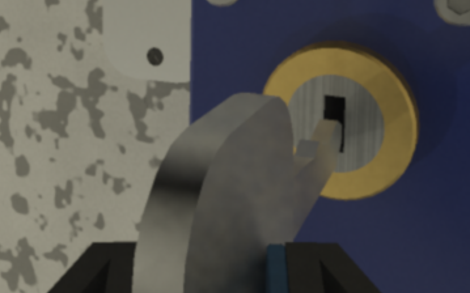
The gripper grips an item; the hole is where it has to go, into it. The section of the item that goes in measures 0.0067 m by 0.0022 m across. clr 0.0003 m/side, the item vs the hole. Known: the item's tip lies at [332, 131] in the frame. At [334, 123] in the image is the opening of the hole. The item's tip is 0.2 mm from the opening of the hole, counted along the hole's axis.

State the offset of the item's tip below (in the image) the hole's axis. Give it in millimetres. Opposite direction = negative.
1.0
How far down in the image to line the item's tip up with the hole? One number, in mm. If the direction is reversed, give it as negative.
-1.0
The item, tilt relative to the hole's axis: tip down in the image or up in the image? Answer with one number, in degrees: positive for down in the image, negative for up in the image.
1
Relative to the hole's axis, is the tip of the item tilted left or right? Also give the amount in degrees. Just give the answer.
left, 2°
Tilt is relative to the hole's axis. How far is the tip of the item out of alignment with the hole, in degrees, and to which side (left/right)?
2 degrees, left
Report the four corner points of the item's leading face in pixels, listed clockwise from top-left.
[324, 123], [341, 124], [341, 140], [324, 138]
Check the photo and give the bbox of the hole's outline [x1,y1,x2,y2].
[322, 94, 345, 153]
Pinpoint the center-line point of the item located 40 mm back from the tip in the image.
[224, 286]
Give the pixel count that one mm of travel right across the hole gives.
7.8
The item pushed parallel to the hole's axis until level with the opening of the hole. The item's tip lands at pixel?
[333, 131]
